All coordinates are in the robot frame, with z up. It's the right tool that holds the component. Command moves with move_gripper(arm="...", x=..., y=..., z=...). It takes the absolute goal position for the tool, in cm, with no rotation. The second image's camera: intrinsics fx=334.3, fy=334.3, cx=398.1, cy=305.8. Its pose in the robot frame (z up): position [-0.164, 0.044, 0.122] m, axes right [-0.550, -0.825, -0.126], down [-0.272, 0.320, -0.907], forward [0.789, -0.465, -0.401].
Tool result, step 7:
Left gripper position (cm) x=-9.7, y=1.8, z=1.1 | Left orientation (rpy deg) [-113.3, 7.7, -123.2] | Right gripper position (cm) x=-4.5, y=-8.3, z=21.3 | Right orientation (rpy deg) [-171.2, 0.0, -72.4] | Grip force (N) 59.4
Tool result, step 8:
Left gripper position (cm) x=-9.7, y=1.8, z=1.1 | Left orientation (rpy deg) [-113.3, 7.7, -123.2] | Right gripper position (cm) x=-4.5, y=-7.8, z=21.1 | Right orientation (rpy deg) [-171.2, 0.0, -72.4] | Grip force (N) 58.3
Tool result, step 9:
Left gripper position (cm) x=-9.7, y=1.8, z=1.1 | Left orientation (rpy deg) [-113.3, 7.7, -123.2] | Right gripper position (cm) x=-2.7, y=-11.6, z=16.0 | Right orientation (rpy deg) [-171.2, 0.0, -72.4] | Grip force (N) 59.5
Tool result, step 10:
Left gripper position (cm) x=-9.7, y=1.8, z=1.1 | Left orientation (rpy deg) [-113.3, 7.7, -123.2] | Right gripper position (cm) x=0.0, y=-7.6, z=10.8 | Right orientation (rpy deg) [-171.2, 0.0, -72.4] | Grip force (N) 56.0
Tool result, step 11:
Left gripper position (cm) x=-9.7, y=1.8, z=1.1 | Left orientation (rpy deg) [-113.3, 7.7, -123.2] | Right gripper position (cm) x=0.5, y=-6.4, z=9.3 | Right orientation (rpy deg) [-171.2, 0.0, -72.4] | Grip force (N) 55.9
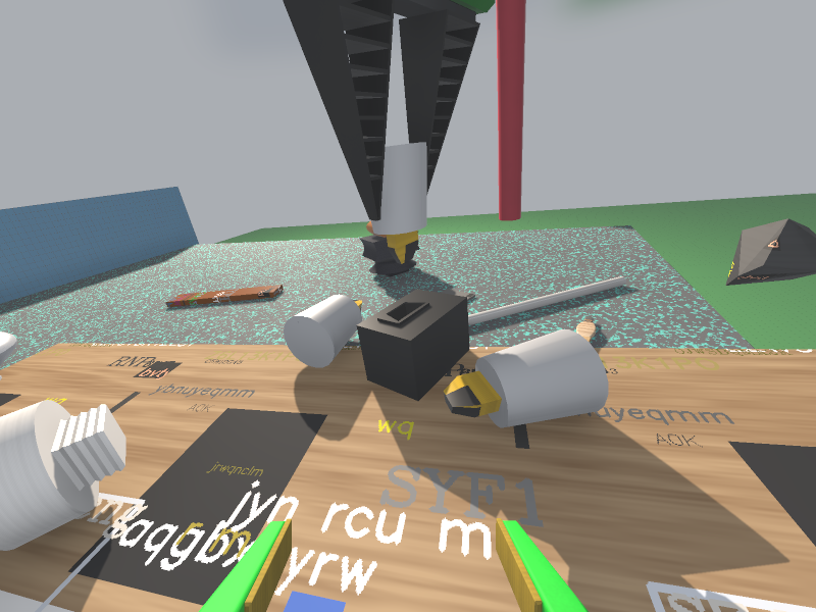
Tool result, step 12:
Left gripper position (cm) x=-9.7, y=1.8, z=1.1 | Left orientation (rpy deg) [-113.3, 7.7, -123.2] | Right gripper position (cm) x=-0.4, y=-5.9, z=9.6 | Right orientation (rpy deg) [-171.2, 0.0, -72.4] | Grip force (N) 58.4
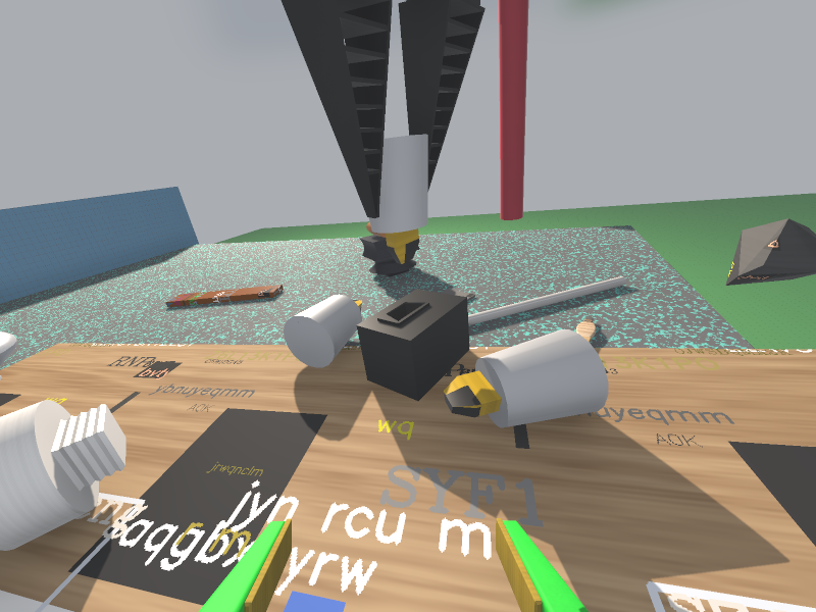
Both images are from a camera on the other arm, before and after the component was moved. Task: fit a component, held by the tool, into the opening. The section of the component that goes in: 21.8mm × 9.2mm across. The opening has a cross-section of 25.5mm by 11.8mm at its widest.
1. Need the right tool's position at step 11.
x=0.5, y=-6.4, z=9.3
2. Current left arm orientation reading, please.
[-113.3, 7.7, -123.2]
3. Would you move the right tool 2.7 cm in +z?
move_gripper(arm="right", x=-0.4, y=-5.9, z=12.3)
